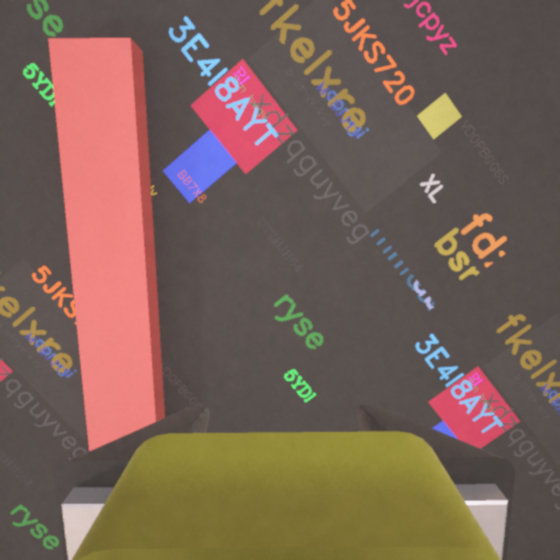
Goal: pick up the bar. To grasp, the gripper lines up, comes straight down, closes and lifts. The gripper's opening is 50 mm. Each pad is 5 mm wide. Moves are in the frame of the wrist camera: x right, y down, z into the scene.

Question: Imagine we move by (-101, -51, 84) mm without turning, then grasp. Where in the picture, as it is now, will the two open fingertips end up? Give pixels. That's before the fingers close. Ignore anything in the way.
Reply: (50, 269) and (142, 268)

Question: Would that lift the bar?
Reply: No.
